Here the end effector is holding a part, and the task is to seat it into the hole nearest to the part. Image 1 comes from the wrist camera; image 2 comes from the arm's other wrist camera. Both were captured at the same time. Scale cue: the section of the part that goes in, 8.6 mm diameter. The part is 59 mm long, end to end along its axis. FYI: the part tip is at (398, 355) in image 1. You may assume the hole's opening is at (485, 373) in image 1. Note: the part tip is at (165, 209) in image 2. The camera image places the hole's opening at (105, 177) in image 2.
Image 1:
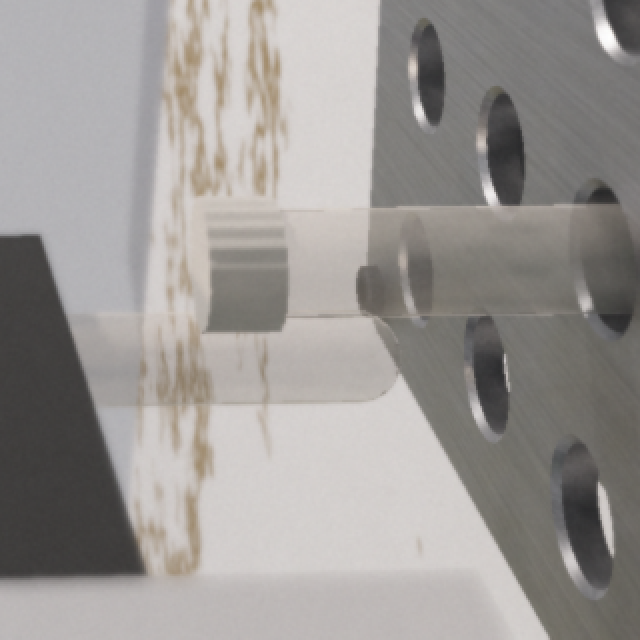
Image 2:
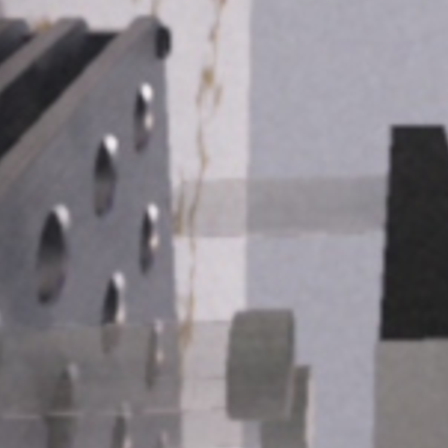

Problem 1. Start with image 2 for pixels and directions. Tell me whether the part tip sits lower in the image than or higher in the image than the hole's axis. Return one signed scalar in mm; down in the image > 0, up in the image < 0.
+4.9
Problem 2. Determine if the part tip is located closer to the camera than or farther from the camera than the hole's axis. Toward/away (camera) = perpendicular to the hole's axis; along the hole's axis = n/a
closer
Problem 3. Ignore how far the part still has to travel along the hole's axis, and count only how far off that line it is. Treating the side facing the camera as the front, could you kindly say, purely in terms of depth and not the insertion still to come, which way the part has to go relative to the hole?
Toward the back
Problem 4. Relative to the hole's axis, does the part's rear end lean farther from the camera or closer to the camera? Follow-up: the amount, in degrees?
0°
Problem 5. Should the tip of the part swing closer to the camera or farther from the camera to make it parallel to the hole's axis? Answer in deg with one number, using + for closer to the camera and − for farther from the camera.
0
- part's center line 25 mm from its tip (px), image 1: (143, 359)
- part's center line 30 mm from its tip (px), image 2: (361, 204)
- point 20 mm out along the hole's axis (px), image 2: (234, 174)
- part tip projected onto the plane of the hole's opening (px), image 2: (100, 210)
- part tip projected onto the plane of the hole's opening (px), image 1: (499, 353)
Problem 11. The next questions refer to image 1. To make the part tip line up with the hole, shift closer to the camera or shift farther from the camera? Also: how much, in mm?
farther, 4.7 mm
